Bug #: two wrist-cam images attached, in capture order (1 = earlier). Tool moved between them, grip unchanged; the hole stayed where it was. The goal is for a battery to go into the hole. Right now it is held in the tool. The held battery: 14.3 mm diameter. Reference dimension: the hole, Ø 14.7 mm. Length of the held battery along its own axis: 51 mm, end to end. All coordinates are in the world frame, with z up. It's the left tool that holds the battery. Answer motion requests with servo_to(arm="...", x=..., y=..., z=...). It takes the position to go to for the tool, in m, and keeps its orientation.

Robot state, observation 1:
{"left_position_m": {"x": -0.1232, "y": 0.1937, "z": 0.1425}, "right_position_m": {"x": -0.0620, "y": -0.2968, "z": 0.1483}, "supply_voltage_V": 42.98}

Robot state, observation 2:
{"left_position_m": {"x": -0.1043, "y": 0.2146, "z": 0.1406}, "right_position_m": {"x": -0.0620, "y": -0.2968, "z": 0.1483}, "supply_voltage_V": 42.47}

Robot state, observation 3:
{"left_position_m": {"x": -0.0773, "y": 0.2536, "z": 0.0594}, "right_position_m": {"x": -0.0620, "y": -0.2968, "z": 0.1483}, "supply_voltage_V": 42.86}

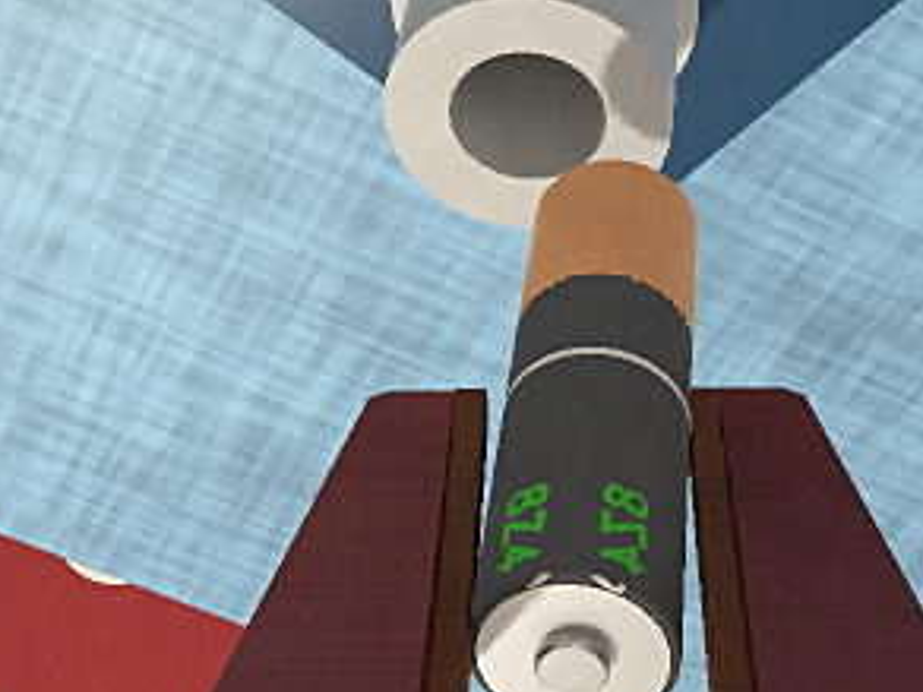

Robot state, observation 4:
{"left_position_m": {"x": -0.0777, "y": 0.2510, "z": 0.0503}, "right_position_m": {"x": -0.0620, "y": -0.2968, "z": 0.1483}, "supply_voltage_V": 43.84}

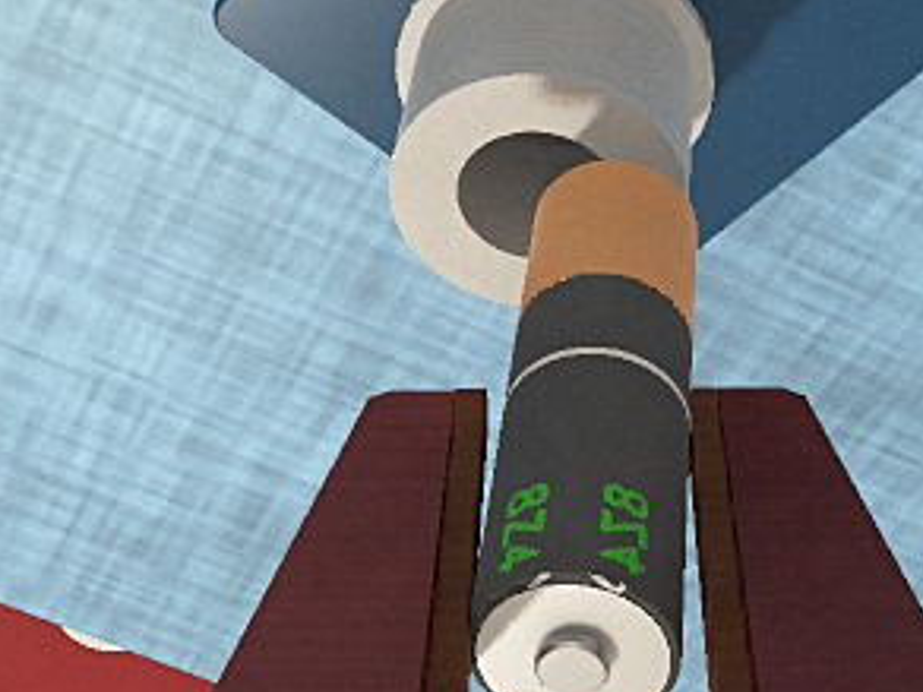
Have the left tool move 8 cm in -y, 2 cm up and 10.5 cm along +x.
servo_to(arm="left", x=0.0273, y=0.1710, z=0.0703)

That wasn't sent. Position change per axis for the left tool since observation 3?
{"x": -0.0004, "y": -0.0026, "z": -0.0091}
